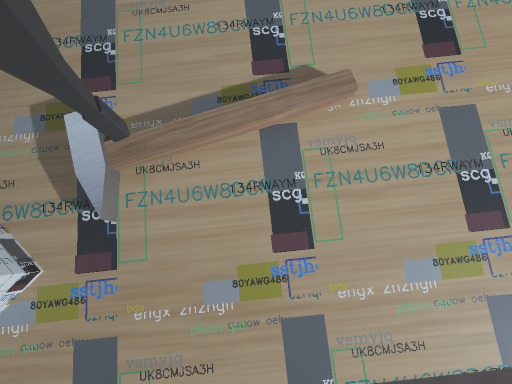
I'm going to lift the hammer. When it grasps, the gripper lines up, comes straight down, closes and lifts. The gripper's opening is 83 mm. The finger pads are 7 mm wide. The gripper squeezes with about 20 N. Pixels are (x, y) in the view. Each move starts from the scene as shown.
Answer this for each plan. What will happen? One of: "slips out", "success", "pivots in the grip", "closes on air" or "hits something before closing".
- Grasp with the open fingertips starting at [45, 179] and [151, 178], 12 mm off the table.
success
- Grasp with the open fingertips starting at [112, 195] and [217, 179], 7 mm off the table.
hits something before closing
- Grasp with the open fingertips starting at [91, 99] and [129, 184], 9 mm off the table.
success
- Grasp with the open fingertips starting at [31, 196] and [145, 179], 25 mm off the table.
closes on air
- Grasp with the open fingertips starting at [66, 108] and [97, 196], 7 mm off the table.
hits something before closing
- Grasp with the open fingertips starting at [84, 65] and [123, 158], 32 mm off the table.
closes on air
